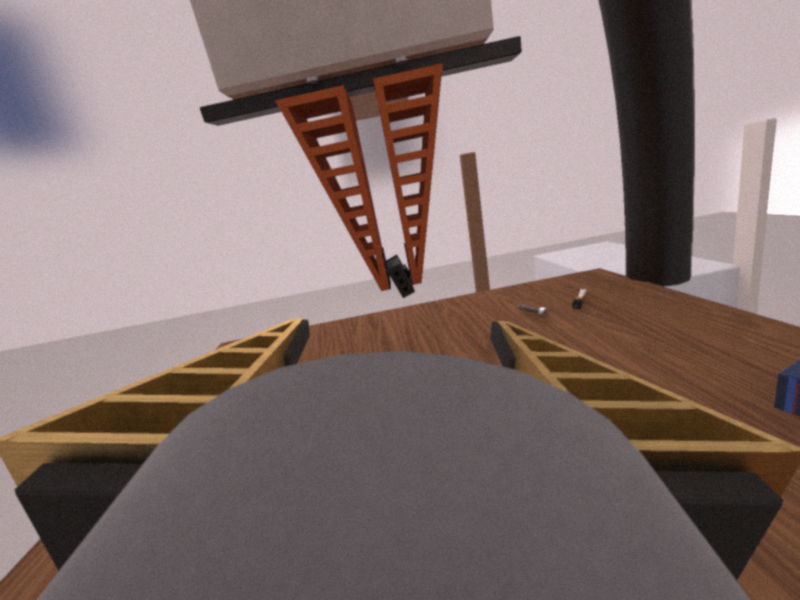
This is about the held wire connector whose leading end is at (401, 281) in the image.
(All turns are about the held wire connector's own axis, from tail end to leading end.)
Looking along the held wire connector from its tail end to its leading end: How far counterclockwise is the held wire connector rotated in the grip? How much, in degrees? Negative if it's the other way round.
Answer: -18
